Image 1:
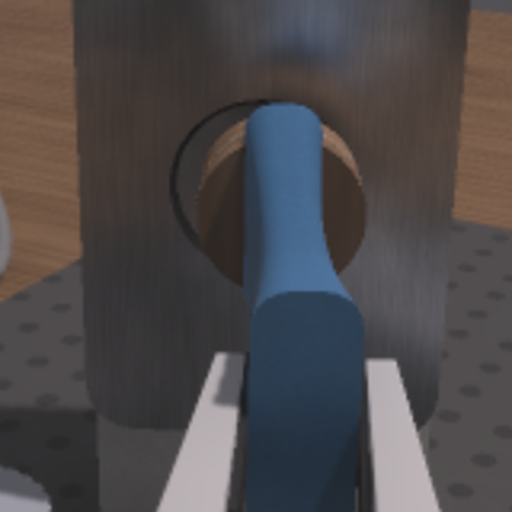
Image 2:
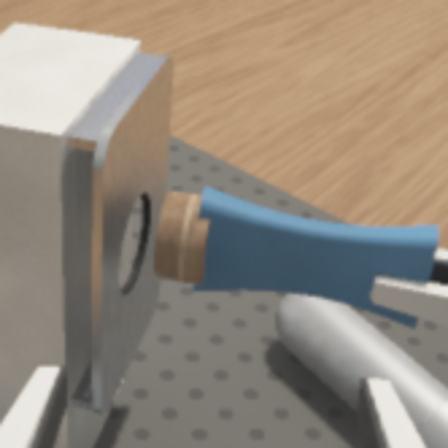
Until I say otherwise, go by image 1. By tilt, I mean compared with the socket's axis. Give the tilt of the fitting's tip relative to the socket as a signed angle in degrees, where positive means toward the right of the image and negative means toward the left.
-3.9°

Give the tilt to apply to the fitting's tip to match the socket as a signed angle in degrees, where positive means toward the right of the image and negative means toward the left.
+3.9°

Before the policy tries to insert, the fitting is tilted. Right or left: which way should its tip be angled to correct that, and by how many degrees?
Right, 3.9 degrees

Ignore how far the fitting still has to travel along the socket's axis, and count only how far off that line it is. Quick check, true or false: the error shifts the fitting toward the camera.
True

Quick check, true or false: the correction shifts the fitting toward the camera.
False

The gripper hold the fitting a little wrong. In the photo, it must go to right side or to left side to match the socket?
Left side

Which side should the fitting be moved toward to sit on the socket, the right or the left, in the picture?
left

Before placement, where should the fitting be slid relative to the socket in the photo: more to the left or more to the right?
It should be slid more to the left.
